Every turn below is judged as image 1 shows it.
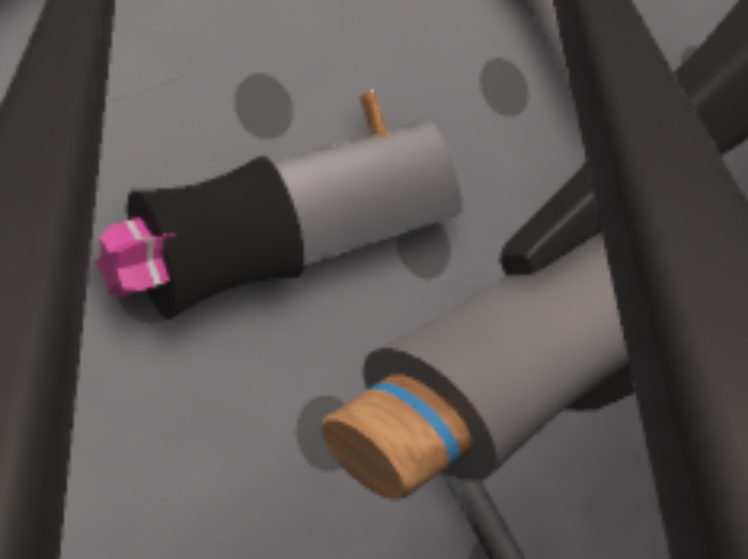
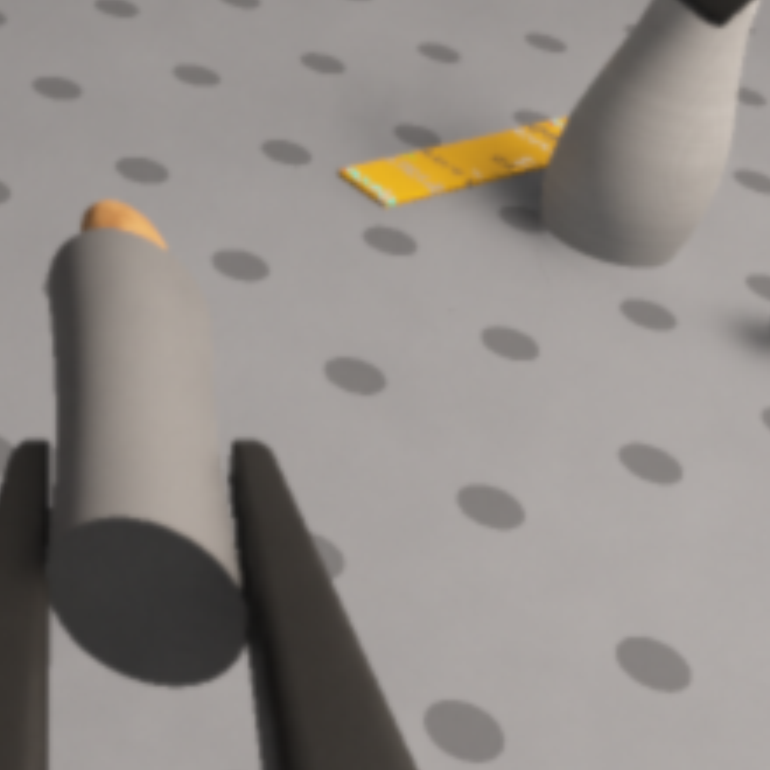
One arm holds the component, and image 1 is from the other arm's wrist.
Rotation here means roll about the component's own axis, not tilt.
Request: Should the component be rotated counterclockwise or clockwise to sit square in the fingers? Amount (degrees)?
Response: Counterclockwise, 31°

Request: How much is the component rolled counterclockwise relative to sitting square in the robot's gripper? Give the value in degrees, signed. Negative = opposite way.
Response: -31
